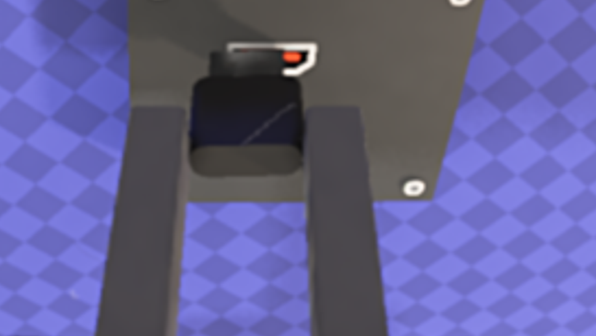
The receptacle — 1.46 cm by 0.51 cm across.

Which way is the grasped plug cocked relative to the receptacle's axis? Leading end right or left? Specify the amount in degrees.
right, 4°

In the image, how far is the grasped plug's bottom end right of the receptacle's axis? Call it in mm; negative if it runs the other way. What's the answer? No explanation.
-4.3

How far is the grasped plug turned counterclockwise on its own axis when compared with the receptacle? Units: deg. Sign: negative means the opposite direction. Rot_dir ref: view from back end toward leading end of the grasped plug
+6

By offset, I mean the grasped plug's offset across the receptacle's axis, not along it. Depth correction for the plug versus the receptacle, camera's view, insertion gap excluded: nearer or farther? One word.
farther

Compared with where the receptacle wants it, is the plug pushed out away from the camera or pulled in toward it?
Pulled in

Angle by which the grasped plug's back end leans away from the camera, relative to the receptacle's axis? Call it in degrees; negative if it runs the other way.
-1

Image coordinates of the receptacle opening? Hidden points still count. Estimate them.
(270,58)

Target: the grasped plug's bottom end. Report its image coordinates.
(247,59)

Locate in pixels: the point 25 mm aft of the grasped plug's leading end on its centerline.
(246,149)

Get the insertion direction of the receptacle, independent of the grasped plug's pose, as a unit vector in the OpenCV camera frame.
[-0.06, -0.60, 0.80]

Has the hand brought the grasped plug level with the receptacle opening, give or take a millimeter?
yes

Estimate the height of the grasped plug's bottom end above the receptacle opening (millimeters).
0.6 mm

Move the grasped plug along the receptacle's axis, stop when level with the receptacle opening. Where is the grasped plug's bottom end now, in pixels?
(247,57)

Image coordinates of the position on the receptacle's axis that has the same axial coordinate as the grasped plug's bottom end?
(270,60)

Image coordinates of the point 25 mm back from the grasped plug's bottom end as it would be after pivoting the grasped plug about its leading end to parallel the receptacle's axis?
(255,150)
